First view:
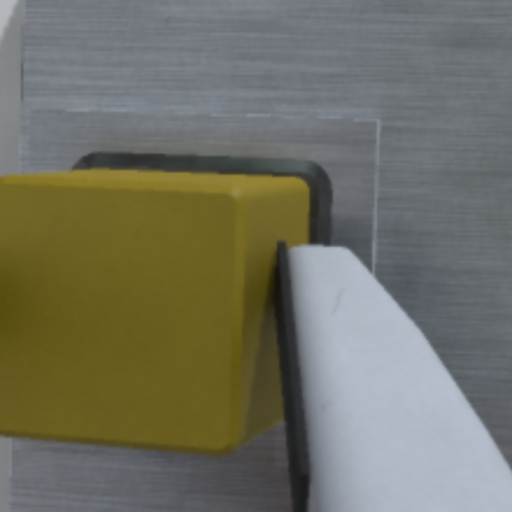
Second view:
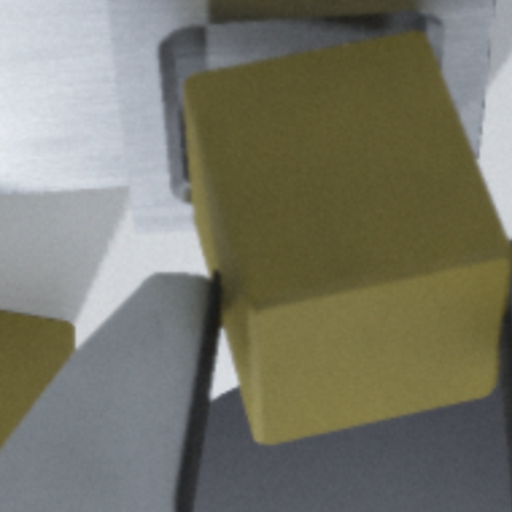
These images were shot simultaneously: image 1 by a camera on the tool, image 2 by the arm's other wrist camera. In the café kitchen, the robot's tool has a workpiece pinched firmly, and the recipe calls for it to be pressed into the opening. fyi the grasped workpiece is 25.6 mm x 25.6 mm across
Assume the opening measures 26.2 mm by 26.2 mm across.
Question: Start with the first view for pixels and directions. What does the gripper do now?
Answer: Tilt the workpiece's tail end 9° right, pivoting on its leading end. Then guide it straight in.
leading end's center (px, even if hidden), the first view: (192, 289)
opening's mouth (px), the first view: (195, 287)
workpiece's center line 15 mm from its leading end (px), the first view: (153, 301)
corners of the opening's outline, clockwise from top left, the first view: (82, 164), (319, 173), (310, 412), (74, 399)
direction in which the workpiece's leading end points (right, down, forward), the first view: [0.32, -0.01, 0.95]
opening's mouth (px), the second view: (302, 113)
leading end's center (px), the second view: (304, 127)
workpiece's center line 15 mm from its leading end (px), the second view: (341, 238)
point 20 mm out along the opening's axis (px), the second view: (320, 264)
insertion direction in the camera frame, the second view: [-0.09, -0.78, 0.62]
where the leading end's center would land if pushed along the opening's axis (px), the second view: (303, 113)
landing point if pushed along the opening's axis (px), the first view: (194, 287)
